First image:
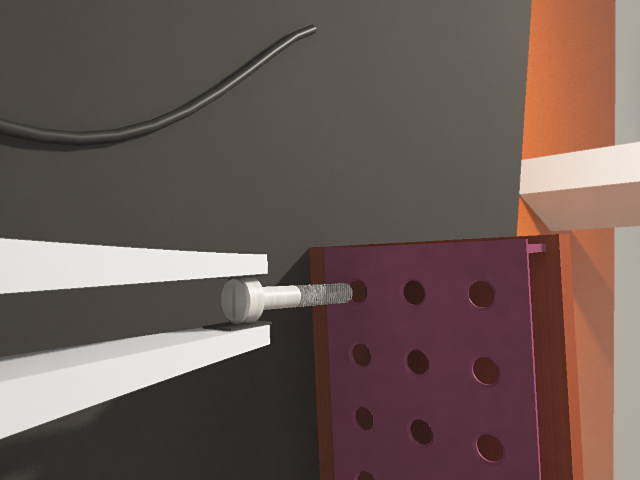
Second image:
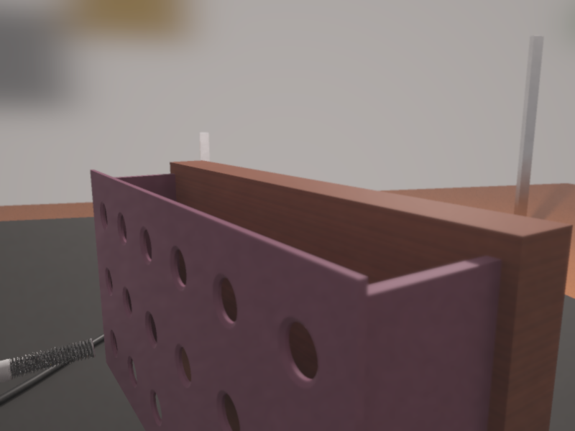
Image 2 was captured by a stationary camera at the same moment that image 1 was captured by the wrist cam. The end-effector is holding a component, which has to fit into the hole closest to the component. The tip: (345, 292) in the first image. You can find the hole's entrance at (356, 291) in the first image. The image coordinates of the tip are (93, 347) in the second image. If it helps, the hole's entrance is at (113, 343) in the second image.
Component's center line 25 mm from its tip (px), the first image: (301, 295)
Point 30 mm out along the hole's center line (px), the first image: (308, 299)
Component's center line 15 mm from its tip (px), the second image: (51, 358)
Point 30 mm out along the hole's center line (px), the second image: (31, 363)
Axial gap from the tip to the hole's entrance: 7.9 mm
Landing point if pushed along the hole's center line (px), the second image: (113, 342)
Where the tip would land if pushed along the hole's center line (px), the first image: (357, 291)

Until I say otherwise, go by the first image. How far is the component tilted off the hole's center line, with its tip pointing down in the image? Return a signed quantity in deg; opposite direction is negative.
3.5

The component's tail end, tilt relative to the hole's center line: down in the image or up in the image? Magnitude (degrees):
3.5 degrees up

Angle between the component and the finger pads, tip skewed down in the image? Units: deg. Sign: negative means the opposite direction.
2.2

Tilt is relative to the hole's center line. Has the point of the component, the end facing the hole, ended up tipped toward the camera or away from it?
Toward the camera
